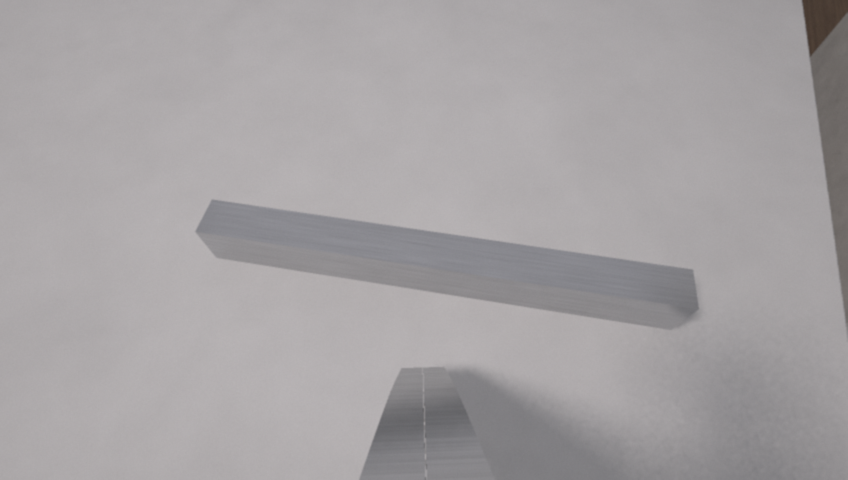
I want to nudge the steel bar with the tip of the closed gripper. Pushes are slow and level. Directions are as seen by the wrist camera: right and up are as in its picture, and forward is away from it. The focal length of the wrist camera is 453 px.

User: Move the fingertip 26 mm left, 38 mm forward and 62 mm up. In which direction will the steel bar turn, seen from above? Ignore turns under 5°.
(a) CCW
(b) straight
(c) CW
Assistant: c
